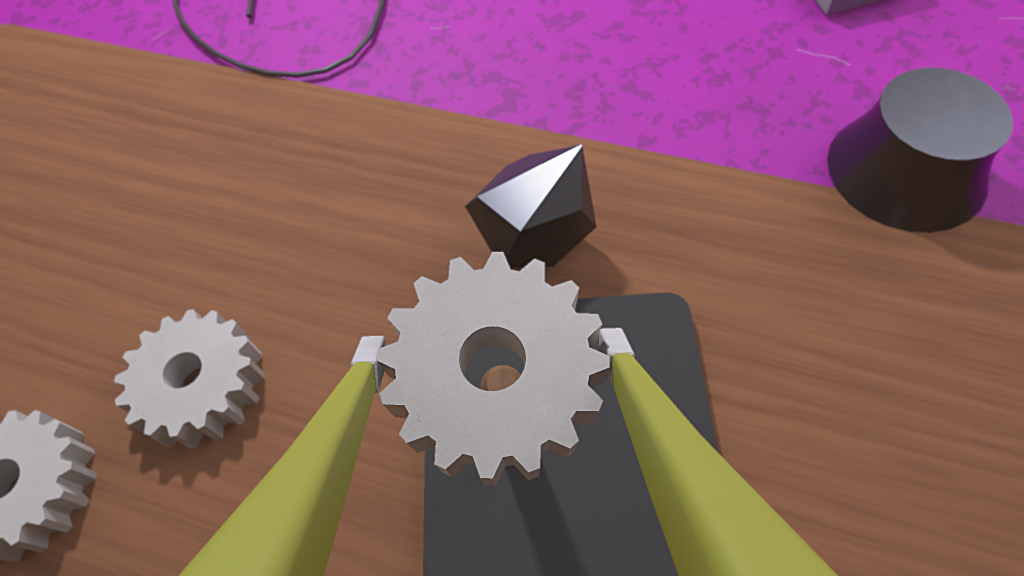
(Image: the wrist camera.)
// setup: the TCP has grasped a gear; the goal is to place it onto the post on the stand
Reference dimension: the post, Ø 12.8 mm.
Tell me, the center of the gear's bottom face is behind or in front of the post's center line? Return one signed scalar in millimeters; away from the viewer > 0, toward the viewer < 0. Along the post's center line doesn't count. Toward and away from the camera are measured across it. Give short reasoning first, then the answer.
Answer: Bottom at [495, 375], post at [501, 382]
Gap along the axis ≈ 32.2 mm
Pushed straight on, it lands at [505, 417]
Its miss has a component of 34.6 px toward the viewer
Scale that way ≈ 3.25 px/mm
Offset = 34.6 / 3.25 = 10.6 mm
Final answer: -10.6
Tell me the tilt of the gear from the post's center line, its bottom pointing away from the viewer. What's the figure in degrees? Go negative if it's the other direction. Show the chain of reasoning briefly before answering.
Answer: If it were straight, the gear would be seen about 23° from end-on
It's seen about 15° from end-on
Its upper end leans 23 - 15 = 8° toward the viewer, so its bottom points away from the viewer
Final answer: 8
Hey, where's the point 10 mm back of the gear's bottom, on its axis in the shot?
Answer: [493, 364]
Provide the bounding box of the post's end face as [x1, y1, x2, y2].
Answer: [486, 368, 516, 396]
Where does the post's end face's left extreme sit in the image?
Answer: [487, 386]
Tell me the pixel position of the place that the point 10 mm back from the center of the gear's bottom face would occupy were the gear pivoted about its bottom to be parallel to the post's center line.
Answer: [491, 359]
